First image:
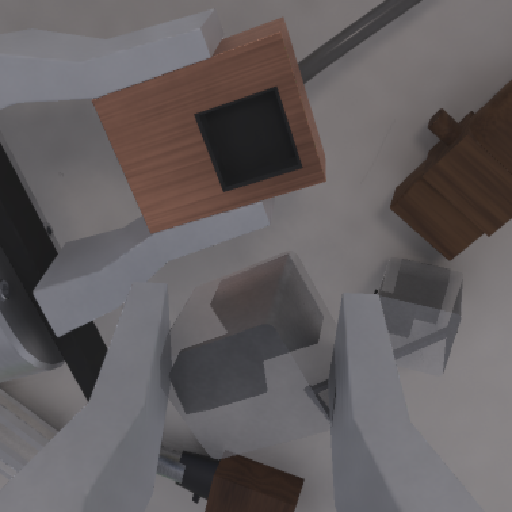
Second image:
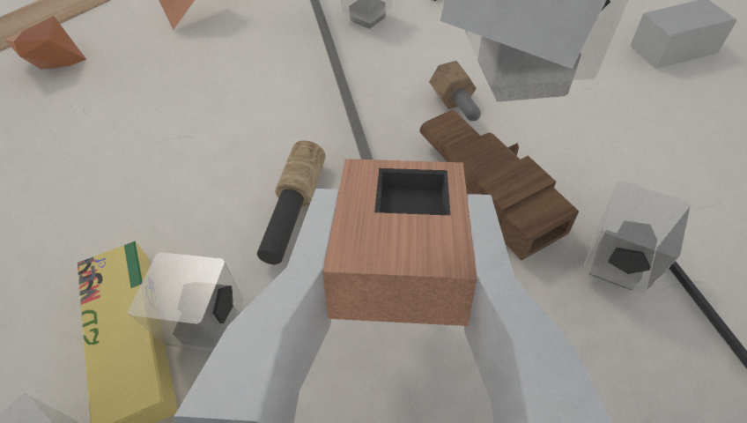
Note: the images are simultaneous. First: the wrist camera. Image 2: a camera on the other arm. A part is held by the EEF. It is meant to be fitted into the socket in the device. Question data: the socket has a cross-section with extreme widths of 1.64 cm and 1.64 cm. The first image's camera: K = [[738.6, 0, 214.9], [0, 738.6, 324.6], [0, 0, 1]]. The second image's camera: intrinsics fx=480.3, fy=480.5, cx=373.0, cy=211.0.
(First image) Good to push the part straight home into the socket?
Not yet. Swing the part's back end 7 degrees to the right and 3 degrees nearer to the camera, pivoting on its tip. Twist it 10 degrees clockwise, as seen from its back end. Shift the part 0.0092 m to the left and 0.0185 m nearer to the camera. Then guide it straight in.

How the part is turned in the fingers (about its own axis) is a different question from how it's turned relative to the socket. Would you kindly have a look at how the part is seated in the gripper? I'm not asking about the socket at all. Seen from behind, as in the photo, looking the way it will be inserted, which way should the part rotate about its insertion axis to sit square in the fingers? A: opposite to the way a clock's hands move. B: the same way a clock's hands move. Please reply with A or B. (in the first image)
B

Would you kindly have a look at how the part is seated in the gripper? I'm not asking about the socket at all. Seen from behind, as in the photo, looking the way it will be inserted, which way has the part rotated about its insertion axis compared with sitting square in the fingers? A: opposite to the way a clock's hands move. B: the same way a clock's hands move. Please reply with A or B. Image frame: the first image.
A
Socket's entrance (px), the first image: x=248, y=141
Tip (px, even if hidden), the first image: x=272, y=296
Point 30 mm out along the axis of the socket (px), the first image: x=236, y=197
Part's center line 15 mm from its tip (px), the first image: x=257, y=342
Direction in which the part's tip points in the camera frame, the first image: [0.24, -0.55, 0.80]
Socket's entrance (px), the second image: x=412, y=190
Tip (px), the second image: x=520, y=79
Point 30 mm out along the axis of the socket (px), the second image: x=419, y=77
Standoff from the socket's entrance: 0.0301 m
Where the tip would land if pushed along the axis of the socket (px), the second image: x=496, y=193
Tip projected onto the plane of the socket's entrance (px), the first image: x=279, y=228

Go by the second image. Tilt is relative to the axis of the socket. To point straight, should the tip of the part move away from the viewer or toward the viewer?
toward
